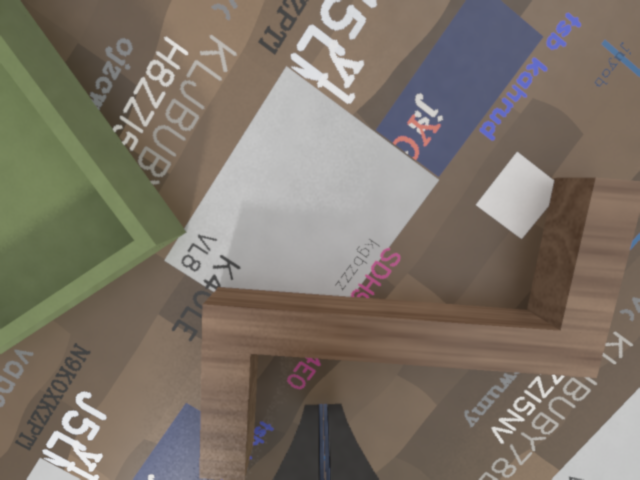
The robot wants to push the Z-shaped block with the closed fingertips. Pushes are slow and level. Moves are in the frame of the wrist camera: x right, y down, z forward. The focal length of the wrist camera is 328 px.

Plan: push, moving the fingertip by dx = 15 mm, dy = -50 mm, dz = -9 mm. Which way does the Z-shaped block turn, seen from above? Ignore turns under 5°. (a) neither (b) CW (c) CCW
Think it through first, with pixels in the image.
The push goes from (323, 413) to (371, 272).
In the image, it goes mostly up.
The center of mass is at (398, 330). Projected to the push's height, it's at (396, 326).
The push's line passes left of the center of mass.
Pushing up, left of the center of mass, turns it clockwise.
Answer: b

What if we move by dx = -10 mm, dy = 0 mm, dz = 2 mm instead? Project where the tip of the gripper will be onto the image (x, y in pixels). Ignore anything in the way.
(295, 410)
